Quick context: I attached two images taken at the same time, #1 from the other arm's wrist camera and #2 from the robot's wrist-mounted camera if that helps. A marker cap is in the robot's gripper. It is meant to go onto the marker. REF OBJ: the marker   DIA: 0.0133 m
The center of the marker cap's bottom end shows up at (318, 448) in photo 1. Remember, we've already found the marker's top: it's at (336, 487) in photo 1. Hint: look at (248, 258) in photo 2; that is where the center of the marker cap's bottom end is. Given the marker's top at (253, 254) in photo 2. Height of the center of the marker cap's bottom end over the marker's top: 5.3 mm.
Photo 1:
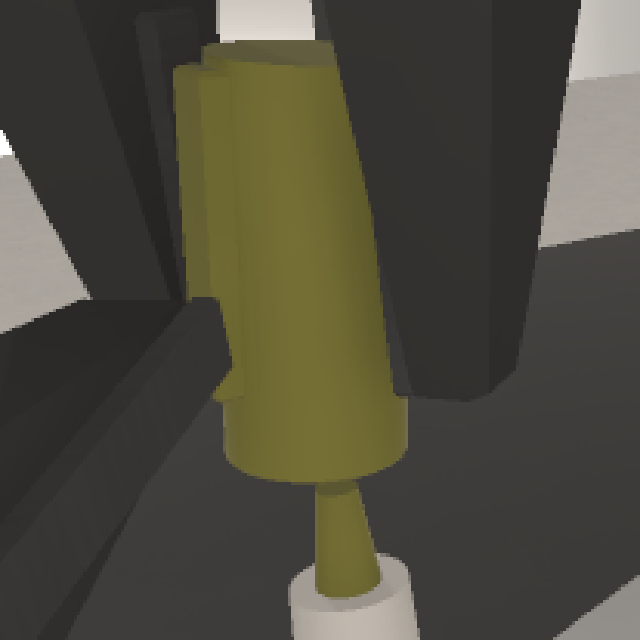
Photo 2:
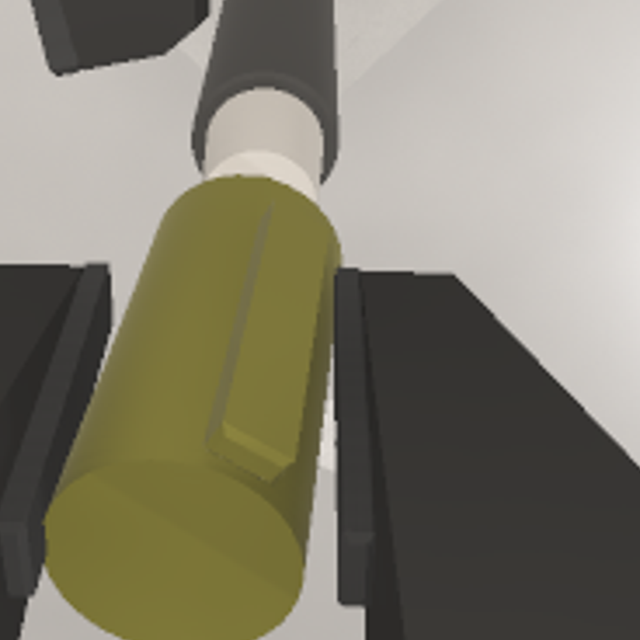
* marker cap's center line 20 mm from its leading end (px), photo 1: (311, 248)
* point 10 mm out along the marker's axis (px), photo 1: (323, 394)
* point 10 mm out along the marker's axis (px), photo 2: (248, 307)
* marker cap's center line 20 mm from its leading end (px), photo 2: (214, 393)
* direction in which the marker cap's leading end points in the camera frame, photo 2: [0.12, -0.55, 0.83]
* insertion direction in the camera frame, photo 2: [0.04, -0.51, 0.86]
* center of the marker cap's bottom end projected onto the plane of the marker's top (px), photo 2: (251, 231)
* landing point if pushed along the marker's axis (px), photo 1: (325, 498)

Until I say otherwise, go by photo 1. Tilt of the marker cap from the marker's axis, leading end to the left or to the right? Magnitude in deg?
5° left

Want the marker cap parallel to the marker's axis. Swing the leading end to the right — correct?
yes

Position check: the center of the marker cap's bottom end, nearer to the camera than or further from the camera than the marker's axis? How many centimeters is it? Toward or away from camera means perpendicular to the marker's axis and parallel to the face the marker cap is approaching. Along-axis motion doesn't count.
0.2 cm nearer

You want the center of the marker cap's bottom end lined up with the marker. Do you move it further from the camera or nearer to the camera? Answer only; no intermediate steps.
further
